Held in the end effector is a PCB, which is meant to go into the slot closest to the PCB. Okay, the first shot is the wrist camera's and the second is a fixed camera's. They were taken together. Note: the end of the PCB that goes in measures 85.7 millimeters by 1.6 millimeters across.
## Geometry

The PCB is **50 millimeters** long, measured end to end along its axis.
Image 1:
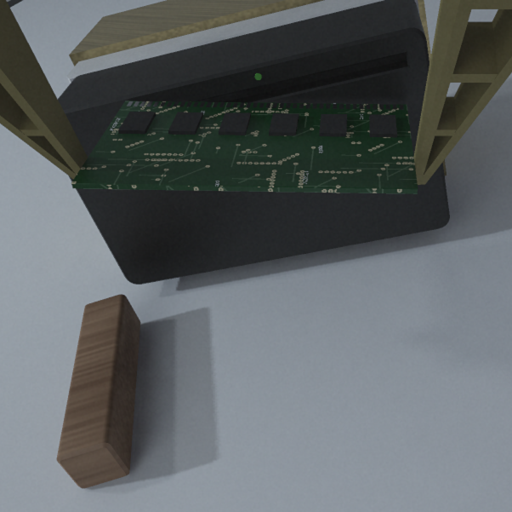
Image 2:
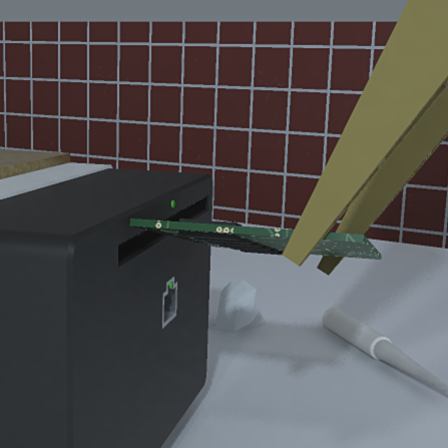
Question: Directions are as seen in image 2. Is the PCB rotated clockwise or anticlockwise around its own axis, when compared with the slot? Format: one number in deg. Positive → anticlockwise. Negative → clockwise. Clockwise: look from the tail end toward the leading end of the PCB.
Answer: -13.1
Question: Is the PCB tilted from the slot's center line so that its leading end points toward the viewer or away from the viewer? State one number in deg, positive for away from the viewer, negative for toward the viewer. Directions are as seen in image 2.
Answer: 1.1
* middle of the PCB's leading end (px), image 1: (265, 105)
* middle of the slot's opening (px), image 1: (263, 93)
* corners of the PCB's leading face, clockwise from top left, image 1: (132, 100), (400, 104), (399, 109), (133, 105)
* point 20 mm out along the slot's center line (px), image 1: (257, 121)
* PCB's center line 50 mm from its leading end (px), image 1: (243, 188)
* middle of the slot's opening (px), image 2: (171, 224)
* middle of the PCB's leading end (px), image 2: (179, 235)
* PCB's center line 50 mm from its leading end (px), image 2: (373, 249)
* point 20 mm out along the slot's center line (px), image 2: (247, 229)
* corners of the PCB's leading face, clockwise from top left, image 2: (132, 219), (214, 241), (213, 246), (131, 226)
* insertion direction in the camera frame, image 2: [-0.97, -0.08, 0.21]
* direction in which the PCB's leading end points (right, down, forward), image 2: [-0.97, -0.08, 0.23]
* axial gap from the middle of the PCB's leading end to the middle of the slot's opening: 0.0022 m
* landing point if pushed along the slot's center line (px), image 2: (171, 234)
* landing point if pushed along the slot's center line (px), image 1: (266, 102)
